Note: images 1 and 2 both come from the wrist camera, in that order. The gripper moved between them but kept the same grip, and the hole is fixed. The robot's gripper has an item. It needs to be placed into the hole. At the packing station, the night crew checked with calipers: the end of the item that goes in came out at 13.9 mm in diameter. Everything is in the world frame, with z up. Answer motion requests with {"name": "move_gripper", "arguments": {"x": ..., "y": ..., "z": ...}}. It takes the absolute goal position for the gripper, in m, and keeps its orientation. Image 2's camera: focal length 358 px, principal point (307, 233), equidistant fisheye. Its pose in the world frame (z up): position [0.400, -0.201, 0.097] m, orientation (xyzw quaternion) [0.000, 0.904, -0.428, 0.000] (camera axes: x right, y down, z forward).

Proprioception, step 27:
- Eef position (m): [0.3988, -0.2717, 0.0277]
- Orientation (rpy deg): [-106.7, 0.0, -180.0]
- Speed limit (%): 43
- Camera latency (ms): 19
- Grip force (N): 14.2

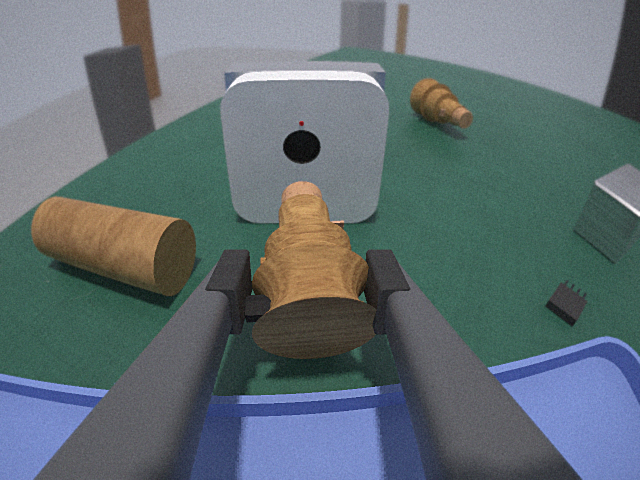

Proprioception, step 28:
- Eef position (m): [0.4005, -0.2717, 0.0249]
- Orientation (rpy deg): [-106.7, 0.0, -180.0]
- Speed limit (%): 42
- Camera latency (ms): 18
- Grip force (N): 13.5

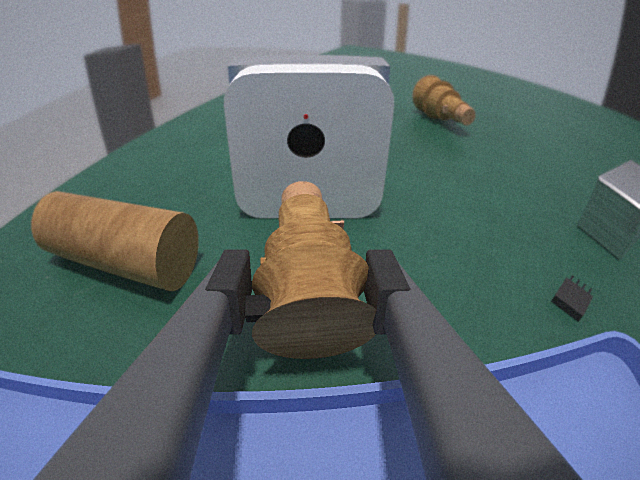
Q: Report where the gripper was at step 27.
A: [0.3988, -0.2717, 0.0277]
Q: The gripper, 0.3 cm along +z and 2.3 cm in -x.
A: {"name": "move_gripper", "arguments": {"x": 0.3775, "y": -0.2717, "z": 0.0279}}
